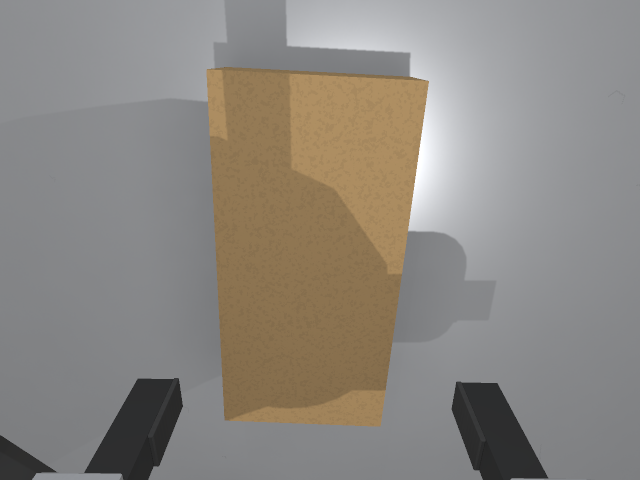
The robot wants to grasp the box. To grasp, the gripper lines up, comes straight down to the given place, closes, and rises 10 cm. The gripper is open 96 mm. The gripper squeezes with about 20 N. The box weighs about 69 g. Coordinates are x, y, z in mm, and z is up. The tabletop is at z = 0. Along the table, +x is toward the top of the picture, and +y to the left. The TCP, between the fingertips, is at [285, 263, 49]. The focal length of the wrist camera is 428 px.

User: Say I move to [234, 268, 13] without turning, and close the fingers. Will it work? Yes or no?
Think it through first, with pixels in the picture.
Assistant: Open fingertips: [207, 419] and [408, 422]
Their height above the table: 13 mm
Way in: clear.
Between the pads: nothing. They close 9 mm to the side of it.
Answer: No
